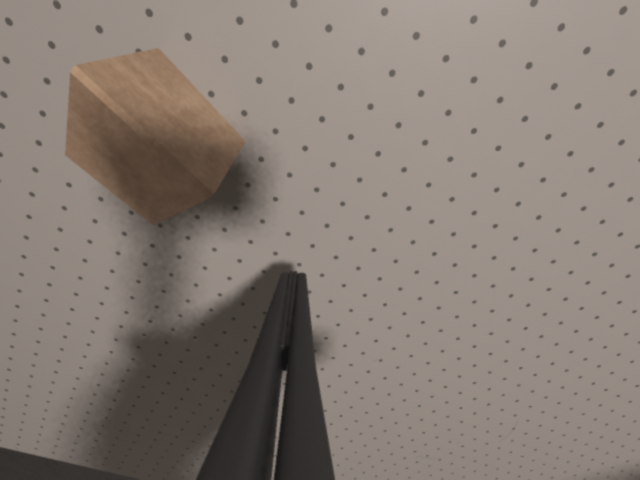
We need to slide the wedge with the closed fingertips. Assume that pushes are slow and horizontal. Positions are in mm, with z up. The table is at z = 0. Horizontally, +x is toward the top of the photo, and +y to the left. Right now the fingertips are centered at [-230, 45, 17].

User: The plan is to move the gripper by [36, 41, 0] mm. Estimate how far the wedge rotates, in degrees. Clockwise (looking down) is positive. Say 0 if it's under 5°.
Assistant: 22

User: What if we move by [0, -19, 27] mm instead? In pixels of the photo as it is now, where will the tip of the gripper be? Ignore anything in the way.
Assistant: [349, 339]

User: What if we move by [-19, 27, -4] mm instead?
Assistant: [231, 311]

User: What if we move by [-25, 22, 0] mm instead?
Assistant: [243, 328]

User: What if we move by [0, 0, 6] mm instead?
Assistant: [292, 294]

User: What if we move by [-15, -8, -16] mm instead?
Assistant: [317, 285]
